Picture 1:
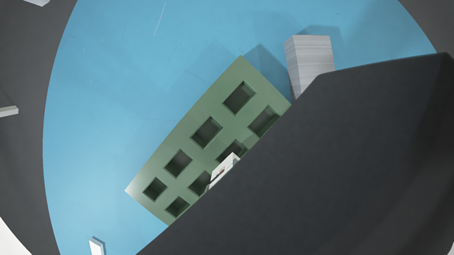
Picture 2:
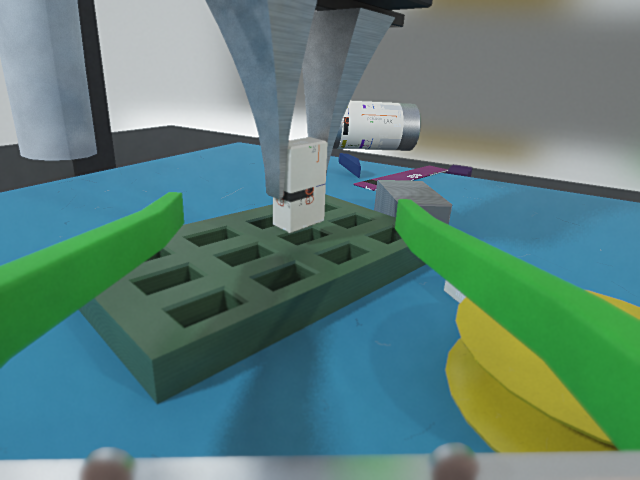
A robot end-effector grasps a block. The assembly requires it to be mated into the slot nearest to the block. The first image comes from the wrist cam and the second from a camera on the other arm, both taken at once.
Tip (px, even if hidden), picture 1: (228, 166)
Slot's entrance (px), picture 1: (232, 155)
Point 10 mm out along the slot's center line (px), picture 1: (232, 159)
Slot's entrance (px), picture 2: (305, 234)
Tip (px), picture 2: (299, 224)
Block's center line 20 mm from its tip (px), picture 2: (299, 185)
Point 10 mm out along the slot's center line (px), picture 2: (306, 216)
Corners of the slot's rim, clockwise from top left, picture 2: (279, 236), (312, 226), (330, 233), (297, 244)
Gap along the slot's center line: 8 mm
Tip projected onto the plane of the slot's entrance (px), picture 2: (298, 239)
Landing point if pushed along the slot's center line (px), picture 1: (228, 162)
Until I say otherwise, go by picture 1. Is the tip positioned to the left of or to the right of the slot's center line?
Left
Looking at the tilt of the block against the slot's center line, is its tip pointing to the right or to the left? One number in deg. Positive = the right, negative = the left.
+1
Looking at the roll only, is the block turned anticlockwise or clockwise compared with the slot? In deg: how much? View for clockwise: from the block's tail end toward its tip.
0°
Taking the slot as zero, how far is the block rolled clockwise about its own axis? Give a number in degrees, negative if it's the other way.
0
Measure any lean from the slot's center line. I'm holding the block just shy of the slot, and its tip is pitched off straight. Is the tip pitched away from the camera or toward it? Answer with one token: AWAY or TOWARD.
TOWARD
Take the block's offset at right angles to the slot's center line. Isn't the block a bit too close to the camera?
No
